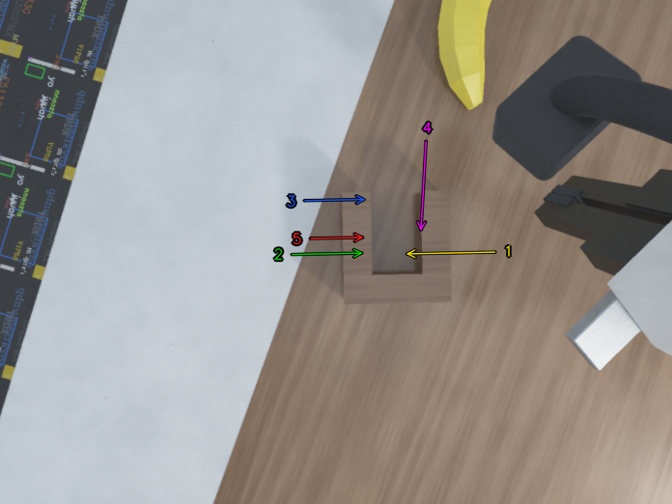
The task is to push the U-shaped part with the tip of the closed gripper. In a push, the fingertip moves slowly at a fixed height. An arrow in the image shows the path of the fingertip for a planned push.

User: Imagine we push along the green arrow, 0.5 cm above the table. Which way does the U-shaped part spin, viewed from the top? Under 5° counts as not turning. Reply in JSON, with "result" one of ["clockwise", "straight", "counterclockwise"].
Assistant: {"result": "straight"}
